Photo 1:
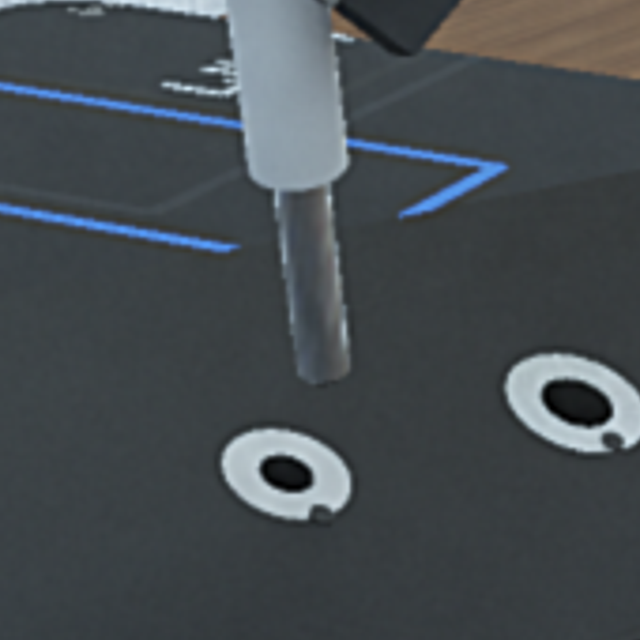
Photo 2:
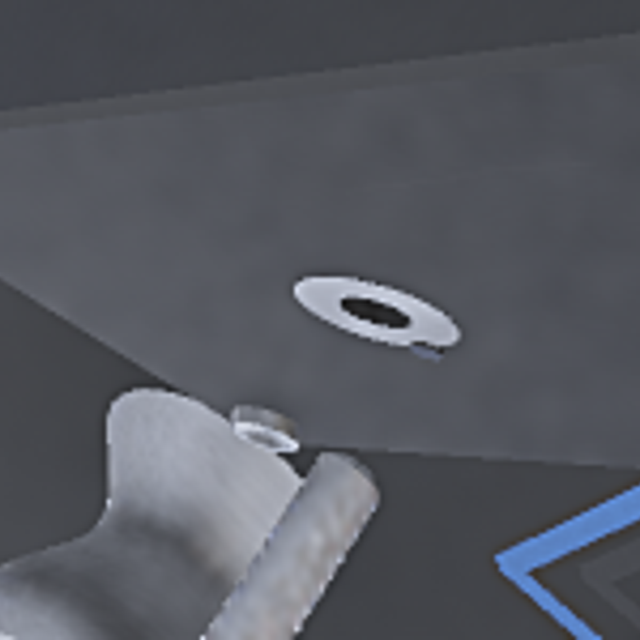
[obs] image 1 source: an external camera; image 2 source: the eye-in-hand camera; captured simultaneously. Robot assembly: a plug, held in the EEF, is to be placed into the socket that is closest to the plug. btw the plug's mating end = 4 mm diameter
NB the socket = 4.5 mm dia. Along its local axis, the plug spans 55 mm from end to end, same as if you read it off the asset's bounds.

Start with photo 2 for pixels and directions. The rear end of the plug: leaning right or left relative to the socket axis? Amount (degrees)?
left, 19.9 deg

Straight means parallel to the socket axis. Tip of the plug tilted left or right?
Right

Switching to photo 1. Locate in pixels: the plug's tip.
(324, 375)

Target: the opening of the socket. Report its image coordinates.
(286, 474)

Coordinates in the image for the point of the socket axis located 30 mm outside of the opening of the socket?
(380, 161)

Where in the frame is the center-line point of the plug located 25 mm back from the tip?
(287, 77)

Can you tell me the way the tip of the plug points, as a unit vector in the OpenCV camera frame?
[0.07, 0.79, 0.62]

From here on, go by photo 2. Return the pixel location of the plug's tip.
(355, 468)

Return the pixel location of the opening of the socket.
(375, 311)

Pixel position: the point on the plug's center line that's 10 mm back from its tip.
(263, 612)

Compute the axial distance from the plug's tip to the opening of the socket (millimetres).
9.7 mm

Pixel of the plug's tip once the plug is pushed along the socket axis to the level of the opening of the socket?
(386, 310)

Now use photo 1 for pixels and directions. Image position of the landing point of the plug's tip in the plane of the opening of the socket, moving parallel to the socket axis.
(296, 470)
